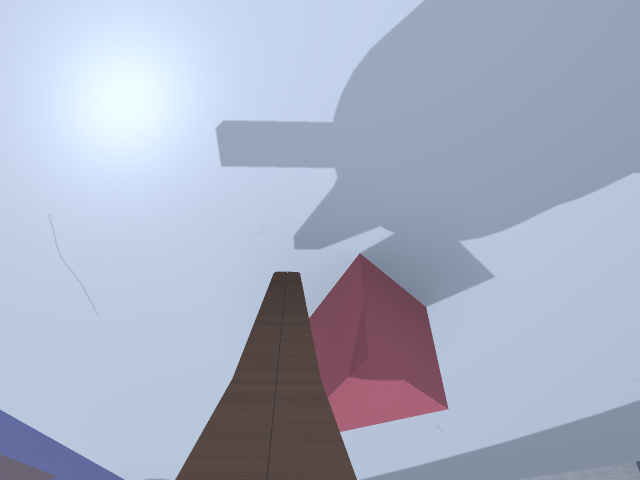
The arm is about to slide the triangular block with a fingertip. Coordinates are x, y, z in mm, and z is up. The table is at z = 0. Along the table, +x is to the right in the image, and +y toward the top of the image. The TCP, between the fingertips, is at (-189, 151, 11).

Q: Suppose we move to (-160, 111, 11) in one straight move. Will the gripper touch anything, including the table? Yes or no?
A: Yes

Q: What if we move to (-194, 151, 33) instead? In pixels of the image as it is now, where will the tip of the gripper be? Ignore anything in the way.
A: (267, 331)
